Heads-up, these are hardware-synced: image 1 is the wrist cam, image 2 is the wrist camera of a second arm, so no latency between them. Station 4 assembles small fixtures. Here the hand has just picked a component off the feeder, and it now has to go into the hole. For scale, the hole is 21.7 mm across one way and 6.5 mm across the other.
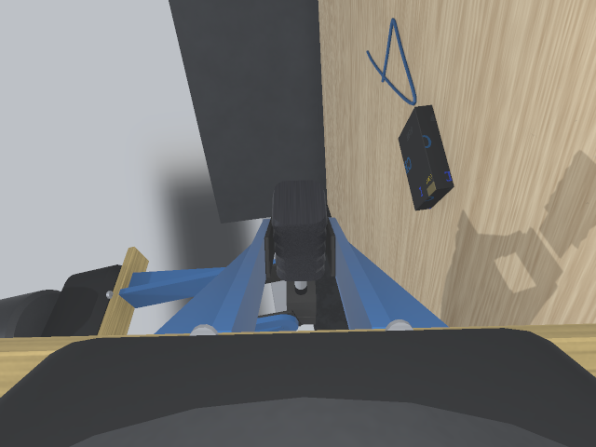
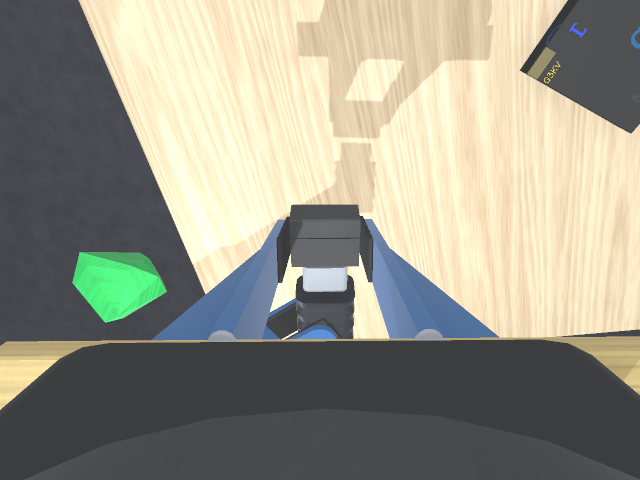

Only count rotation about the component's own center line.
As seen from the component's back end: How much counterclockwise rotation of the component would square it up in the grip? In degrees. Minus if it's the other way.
0.0
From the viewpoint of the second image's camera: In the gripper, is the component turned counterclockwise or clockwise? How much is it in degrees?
0.0 degrees
